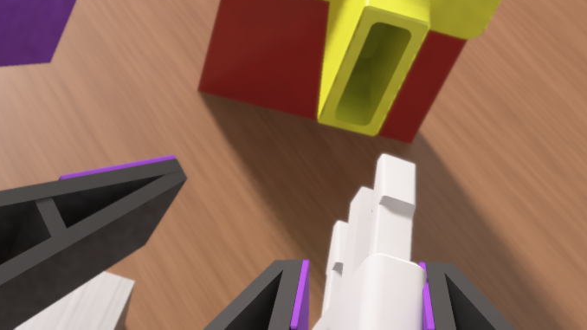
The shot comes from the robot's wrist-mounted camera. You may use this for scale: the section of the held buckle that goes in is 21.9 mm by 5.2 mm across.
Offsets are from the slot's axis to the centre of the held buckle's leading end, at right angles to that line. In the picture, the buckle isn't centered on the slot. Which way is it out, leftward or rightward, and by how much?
Rightward, 1.0 mm
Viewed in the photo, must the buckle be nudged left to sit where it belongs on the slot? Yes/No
Yes
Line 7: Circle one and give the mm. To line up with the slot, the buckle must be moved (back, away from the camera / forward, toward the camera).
Forward, toward the camera, 3.2 mm
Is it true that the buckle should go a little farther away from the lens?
No
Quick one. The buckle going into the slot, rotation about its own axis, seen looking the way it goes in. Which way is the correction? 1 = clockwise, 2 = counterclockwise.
2
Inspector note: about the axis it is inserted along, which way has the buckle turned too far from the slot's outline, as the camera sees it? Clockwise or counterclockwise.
clockwise
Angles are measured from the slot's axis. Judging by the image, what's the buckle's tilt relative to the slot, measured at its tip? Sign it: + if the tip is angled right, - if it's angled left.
3°
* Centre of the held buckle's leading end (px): [372, 197]
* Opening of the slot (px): [370, 77]
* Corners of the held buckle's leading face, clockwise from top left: [382, 153], [416, 164], [363, 237], [333, 227]
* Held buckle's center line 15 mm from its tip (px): [364, 284]
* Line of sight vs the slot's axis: 43°
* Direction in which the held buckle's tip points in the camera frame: [0.07, -0.70, 0.71]
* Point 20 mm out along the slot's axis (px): [366, 168]
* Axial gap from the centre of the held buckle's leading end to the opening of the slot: 23.0 mm
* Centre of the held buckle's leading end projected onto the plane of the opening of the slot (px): [376, 91]
